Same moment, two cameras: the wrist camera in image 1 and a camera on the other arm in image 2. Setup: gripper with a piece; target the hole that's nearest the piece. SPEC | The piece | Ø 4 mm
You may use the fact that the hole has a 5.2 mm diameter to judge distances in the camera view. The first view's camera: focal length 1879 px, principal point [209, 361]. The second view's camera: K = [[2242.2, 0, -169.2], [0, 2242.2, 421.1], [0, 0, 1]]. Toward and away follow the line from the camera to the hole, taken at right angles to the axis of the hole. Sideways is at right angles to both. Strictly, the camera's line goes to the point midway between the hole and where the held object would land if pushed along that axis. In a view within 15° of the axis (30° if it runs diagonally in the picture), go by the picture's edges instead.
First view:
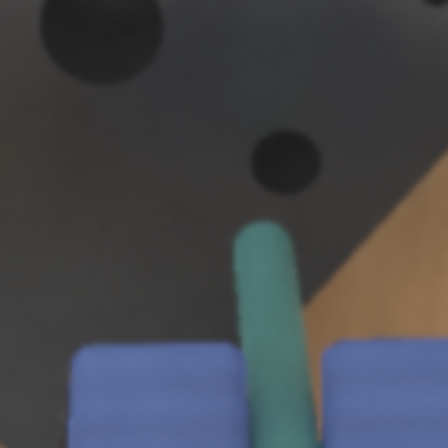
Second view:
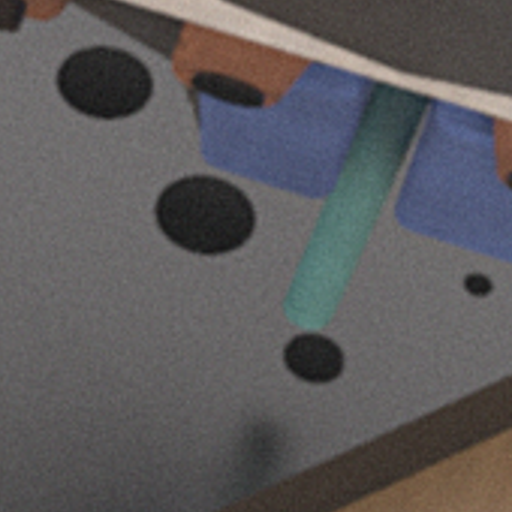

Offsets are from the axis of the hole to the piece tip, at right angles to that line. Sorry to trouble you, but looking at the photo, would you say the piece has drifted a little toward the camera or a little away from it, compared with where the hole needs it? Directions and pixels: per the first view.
away

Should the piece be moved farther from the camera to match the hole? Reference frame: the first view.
No

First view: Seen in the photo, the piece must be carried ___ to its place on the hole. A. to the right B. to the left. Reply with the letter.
A

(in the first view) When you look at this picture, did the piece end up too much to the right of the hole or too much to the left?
left

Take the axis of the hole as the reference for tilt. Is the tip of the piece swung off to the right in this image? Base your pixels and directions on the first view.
No.
